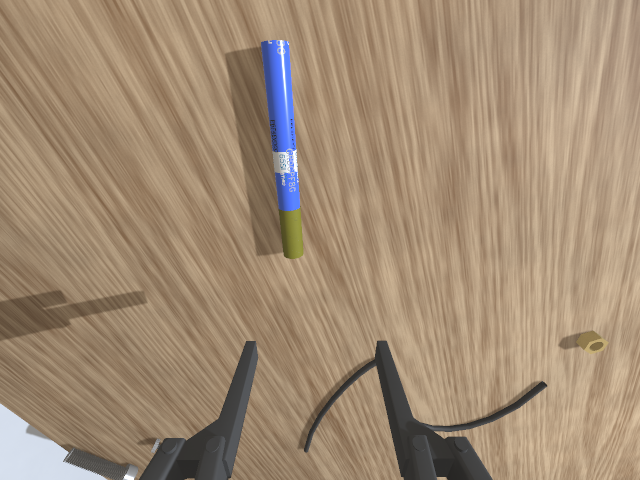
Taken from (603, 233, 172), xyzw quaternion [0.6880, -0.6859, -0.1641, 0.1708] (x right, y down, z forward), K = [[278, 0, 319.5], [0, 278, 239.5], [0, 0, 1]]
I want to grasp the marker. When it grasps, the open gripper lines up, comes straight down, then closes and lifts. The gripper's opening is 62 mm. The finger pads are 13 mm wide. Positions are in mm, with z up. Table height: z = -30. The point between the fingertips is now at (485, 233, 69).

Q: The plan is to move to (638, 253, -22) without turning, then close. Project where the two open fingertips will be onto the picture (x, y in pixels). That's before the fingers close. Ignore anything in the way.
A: (226, 23) and (337, 25)

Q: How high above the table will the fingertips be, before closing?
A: 8 mm

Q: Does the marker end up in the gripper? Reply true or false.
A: false

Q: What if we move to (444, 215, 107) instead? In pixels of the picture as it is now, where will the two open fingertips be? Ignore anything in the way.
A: (289, 475) and (420, 474)

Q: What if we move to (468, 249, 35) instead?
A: (245, 325) and (339, 325)

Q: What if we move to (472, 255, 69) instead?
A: (218, 365) and (333, 365)

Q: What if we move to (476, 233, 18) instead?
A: (272, 299) and (361, 299)

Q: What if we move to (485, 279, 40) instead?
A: (191, 311) and (292, 311)

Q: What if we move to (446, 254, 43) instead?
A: (239, 358) and (332, 358)

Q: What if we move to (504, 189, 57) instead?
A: (341, 305) and (458, 305)

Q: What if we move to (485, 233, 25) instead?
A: (270, 295) and (363, 295)
